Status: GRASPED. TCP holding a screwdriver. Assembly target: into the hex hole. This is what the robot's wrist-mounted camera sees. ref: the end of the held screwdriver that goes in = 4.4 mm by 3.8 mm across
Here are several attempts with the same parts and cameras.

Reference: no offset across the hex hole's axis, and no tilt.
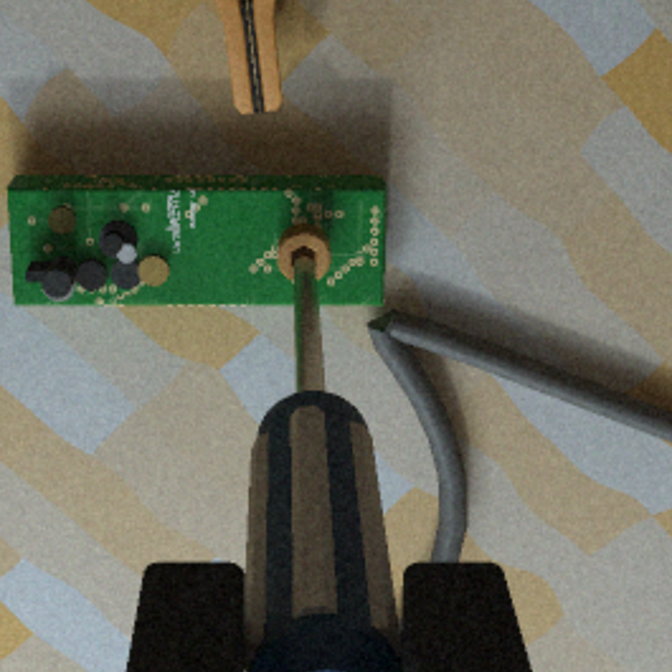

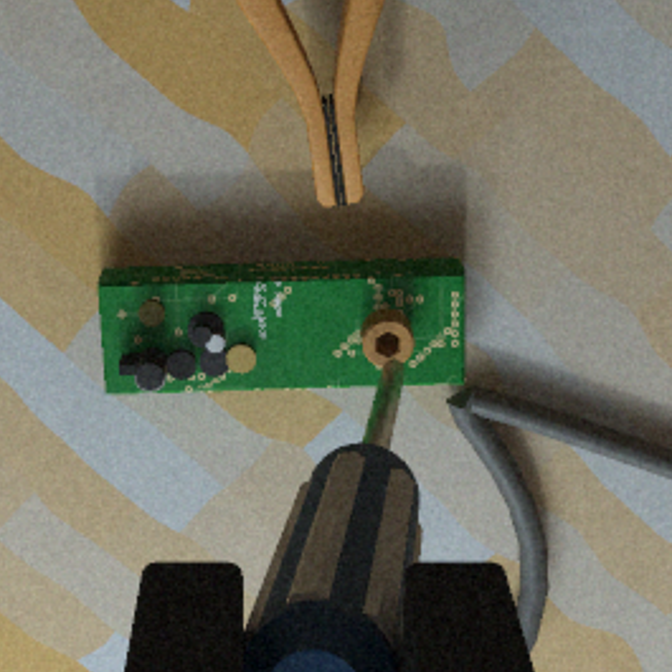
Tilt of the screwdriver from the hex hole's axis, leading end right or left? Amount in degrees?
6 degrees right

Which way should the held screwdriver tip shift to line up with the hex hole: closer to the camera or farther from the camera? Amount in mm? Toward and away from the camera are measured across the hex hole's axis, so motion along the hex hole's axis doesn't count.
1 mm closer

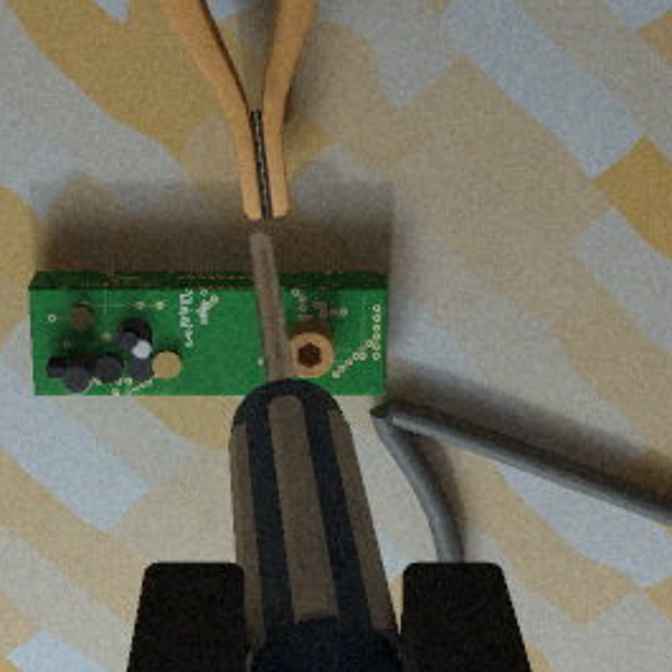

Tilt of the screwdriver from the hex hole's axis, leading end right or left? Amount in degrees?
4 degrees left

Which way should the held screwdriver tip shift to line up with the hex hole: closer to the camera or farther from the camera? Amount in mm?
28 mm farther

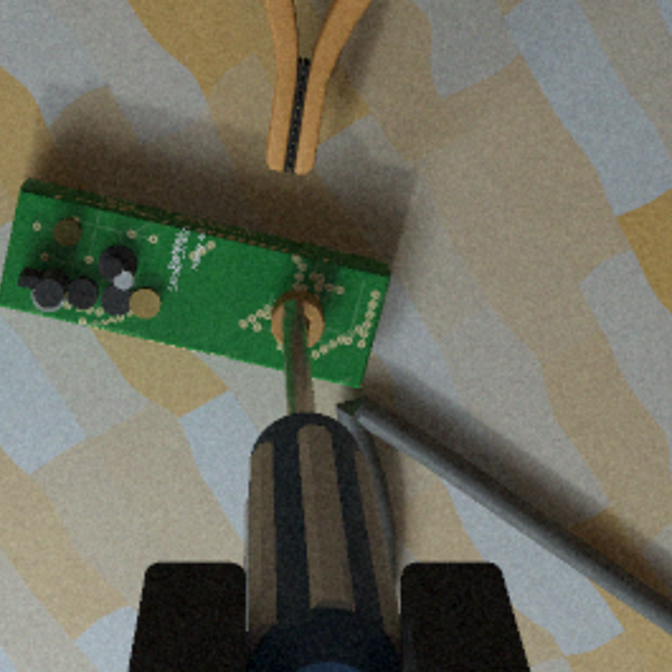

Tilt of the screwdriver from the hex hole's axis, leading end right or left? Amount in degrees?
0 degrees

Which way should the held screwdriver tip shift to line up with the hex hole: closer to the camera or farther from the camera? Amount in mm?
3 mm farther

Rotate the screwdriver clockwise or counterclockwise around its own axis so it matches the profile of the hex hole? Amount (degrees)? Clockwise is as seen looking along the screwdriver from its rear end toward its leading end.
0 degrees

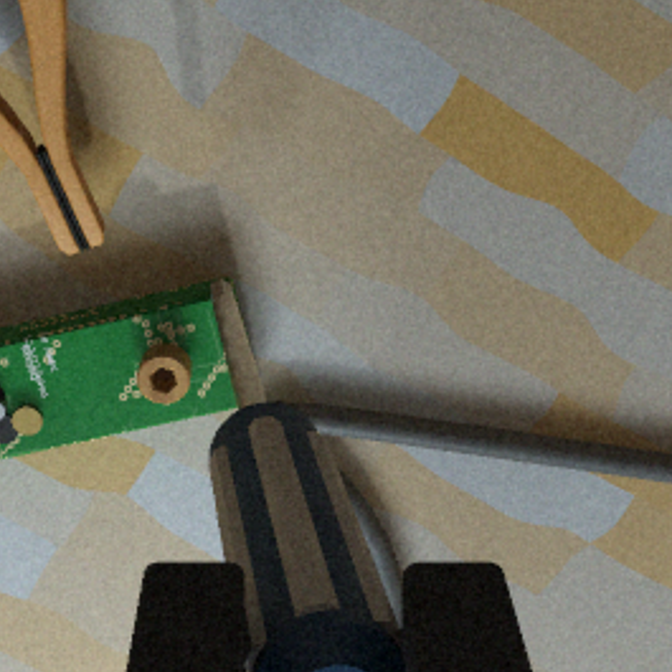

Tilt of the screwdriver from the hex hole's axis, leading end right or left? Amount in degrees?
7 degrees left

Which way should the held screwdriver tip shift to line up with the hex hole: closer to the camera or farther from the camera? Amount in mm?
20 mm farther
